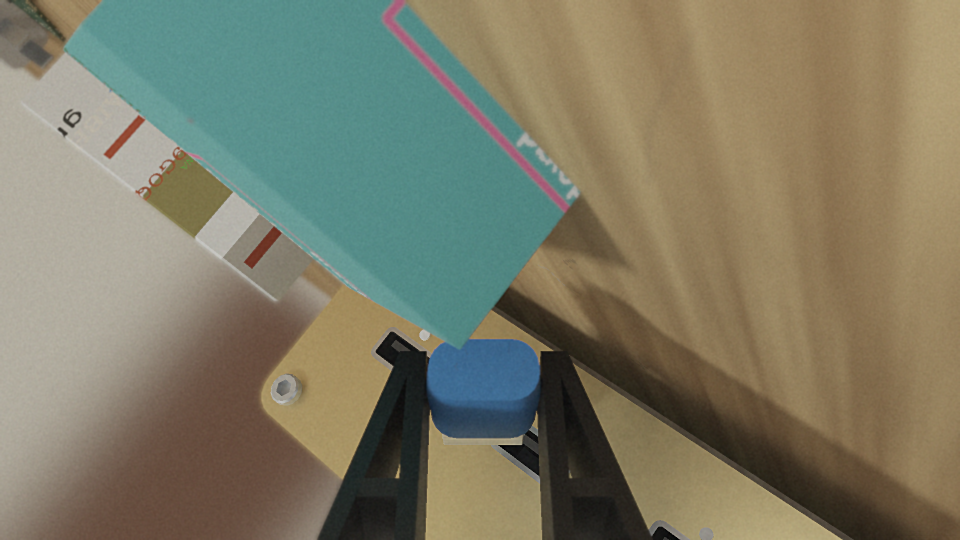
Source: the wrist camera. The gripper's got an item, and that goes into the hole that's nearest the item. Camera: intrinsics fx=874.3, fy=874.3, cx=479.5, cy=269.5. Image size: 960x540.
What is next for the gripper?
Tilt the item's tail end 18° left and 2° up in the image, pivoting on its leading end. Twist it 39° clockwise, as seen from its tail end. Move the item 4.9 mm right and 0.9 mm down in the image. Then guide it straight in.
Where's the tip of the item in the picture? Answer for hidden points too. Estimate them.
(483,430)
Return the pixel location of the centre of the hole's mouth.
(532,451)
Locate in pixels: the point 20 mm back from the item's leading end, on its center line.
(483,393)
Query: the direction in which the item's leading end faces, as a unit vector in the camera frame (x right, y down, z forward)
[0.00, 0.42, 0.91]
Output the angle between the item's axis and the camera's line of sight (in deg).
14
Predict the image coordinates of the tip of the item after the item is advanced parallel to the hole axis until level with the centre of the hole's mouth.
(502,448)
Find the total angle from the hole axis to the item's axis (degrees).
18
